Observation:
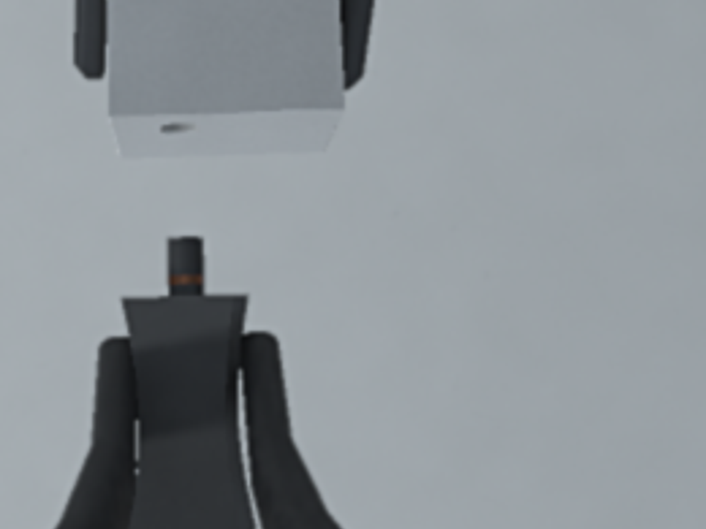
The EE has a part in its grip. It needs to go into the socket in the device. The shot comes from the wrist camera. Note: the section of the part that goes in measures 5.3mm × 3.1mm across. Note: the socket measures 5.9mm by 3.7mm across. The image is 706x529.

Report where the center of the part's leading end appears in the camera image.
(185, 237)
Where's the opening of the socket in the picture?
(180, 128)
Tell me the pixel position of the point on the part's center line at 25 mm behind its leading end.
(192, 517)
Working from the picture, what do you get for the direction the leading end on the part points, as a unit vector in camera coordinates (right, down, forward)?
[-0.03, -0.98, 0.18]
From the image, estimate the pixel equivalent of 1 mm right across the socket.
9.4
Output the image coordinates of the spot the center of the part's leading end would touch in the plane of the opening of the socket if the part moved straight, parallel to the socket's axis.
(180, 92)
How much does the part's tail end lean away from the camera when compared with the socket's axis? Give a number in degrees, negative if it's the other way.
+4
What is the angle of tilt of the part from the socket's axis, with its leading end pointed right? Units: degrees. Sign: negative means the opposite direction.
0
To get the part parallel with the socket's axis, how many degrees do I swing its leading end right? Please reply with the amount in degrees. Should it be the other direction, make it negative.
0
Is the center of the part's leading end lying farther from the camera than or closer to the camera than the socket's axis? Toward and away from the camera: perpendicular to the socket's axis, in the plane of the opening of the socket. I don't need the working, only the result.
closer
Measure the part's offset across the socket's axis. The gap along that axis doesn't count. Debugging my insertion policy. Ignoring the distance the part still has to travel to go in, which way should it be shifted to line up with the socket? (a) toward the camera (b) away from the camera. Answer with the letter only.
b
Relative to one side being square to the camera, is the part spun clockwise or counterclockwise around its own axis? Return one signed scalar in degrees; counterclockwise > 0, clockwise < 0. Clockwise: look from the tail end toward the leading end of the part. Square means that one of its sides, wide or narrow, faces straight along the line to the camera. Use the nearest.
+10
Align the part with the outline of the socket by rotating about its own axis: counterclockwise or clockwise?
clockwise
